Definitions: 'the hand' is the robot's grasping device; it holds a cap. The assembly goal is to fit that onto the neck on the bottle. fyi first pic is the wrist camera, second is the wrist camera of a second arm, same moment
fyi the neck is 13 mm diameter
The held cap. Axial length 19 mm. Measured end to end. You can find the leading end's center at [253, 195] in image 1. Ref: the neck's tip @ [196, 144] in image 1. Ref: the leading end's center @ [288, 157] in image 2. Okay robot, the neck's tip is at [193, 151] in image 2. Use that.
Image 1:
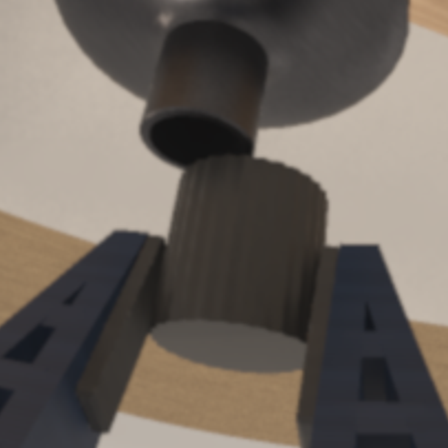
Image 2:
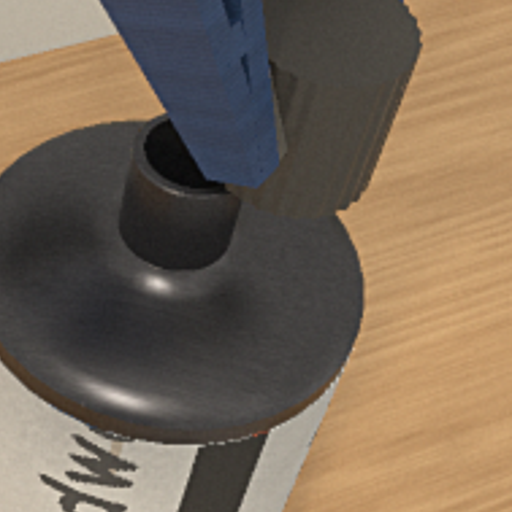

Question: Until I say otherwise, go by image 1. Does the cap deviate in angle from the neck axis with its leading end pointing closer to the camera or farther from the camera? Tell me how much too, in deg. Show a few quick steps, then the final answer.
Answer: If it were straight, the cap would be seen about 61° from end-on
It's seen about 61° from end-on
Its back end leans 61 - 61 = 0°
Final answer: 0 deg
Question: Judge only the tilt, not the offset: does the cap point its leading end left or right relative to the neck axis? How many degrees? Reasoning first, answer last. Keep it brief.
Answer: Leading end at [253, 195]
10 mm back along its center line: [242, 273]
If it were straight, that would be at [242, 273]
The difference has a component of 0.0 px right
At about 9.25 px/mm, that's 0.0 / 9.25 = 0.0 mm
Its back end leans asin(0.0 / 10) = 0° that way
Final answer: 0 deg
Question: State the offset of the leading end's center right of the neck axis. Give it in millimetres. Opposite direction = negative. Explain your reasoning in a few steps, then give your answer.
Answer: Leading end at [253, 195], neck at [196, 144]
Gap along the axis ≈ 1.1 mm
Pushed straight on, it lands at [254, 187]
Its miss has a component of 65.0 px right
Scale that way ≈ 8.88 px/mm
Offset = 65.0 / 8.88 = 7.3 mm
Final answer: 7.3
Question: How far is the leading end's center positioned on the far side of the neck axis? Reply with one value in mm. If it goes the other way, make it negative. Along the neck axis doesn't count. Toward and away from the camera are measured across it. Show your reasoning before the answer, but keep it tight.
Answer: Image 1: leading end at [253, 195], neck at [196, 144]
Image 2: leading end at [288, 157], neck at [193, 151]
Let g be the gap along the axis, d the offset away from image 1's camera, and s the offset to the right in image 1
s ≈ 7.3 mm
In image 1 it looks 4.4 mm out along the axis: 0.85 g + 0.53 d - 0.03 s = 4.4
In image 2 it looks 1.8 mm out along the axis: 0.7 g - 0.45 d + 0.55 s = 1.8
Solving: g = 1.2 mm, d = 6.8 mm
Final answer: 6.8
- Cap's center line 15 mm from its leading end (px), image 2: [321, 54]
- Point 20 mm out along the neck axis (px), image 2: [228, 11]
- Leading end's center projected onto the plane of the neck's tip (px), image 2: [286, 164]
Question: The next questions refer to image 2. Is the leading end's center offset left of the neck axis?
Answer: No
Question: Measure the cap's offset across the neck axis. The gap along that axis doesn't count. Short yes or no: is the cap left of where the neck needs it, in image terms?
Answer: No
